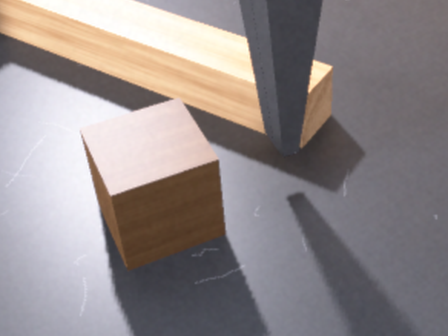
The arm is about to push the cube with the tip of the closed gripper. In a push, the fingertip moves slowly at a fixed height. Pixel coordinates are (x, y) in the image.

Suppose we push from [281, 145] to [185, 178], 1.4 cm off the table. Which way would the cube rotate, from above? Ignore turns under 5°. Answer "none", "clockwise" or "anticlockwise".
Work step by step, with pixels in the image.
In the image, it goes mostly left.
The center of mass is at [154, 182]. Projected to the push's height, it's at [155, 188].
The push's line passes through the center of mass.
Pushing left, through the center of mass, slides it with almost no turn.
Answer: none
